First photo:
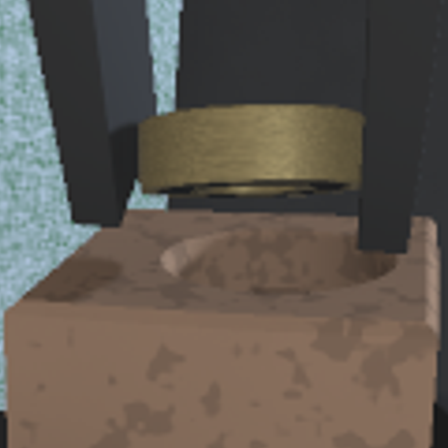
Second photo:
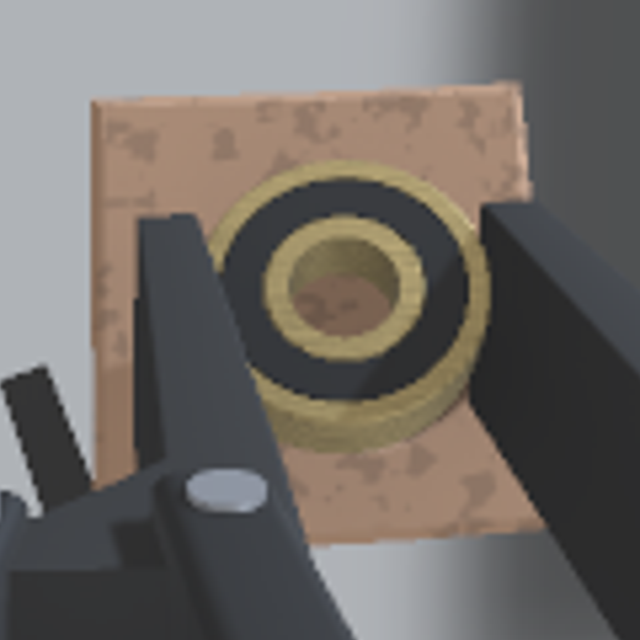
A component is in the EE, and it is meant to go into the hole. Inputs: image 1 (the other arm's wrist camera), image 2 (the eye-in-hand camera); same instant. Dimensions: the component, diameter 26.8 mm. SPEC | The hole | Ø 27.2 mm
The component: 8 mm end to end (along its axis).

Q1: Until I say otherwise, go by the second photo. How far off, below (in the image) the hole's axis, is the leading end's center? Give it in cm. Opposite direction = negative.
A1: +0.18
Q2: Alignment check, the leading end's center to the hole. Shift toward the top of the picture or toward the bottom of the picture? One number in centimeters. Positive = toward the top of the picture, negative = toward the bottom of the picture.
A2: +0.18
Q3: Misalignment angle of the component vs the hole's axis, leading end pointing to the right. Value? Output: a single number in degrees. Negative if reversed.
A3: +4
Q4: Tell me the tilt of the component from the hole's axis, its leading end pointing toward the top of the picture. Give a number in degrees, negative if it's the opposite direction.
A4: -16
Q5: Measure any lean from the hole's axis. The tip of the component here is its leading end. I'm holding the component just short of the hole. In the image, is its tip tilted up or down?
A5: Down
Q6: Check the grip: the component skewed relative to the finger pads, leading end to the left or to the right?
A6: Right
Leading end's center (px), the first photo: (253, 189)
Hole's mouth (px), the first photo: (279, 257)
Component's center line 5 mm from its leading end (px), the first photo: (252, 147)
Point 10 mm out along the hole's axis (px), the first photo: (280, 175)
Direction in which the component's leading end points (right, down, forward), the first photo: [-0.01, 0.98, -0.21]
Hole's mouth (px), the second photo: (357, 314)
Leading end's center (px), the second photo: (340, 321)
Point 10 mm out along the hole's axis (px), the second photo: (372, 299)
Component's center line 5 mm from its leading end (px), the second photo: (342, 300)
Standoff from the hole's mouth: 0.86 cm
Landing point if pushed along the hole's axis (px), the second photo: (328, 333)
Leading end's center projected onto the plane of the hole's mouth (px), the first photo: (252, 260)
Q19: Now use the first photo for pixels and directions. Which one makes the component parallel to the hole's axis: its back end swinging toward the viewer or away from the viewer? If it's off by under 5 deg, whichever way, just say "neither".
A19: Toward
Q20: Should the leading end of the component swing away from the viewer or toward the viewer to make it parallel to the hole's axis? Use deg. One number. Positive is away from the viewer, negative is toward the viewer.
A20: +17
